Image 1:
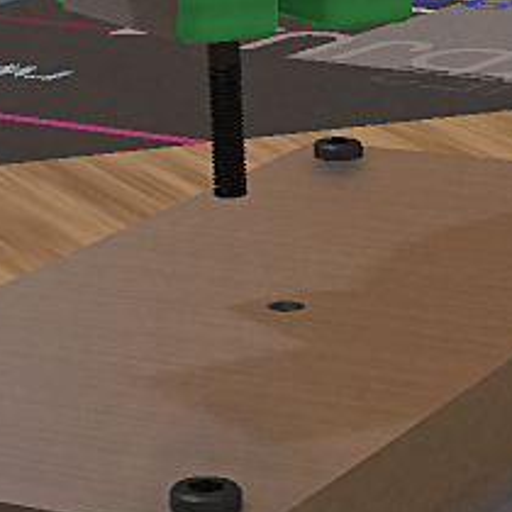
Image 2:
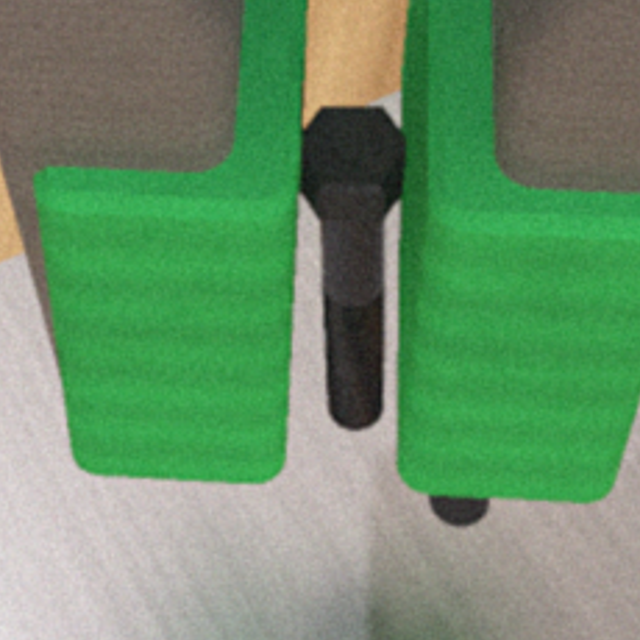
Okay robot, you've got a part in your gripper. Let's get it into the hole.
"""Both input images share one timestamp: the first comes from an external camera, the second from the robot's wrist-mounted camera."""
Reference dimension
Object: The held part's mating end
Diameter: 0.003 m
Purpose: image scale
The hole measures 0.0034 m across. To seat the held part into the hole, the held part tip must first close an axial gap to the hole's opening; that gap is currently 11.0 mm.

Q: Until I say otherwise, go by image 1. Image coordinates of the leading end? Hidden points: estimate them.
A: [230, 194]
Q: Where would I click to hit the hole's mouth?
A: [285, 306]
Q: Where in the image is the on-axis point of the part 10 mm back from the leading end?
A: [224, 81]
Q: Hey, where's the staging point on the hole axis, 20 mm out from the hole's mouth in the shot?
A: [281, 82]
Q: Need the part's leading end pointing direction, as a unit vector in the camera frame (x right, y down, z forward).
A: [0.06, 0.99, 0.15]
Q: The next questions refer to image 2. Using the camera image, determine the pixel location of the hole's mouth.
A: [459, 499]
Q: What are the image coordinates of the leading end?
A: [355, 407]
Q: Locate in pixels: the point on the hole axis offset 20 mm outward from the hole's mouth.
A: [486, 300]
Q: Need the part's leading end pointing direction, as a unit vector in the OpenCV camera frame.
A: [0.07, 0.62, 0.78]
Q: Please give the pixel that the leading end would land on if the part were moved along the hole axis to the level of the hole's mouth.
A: [350, 507]
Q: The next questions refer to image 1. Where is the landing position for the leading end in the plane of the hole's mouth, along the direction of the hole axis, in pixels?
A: [233, 318]
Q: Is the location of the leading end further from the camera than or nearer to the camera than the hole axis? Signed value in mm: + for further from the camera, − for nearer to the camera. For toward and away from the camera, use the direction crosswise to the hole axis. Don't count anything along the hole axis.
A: -3.8
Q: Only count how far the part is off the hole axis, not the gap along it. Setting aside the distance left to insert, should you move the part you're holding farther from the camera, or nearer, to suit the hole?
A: Farther
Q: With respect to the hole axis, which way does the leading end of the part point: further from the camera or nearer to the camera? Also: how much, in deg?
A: further, 1°
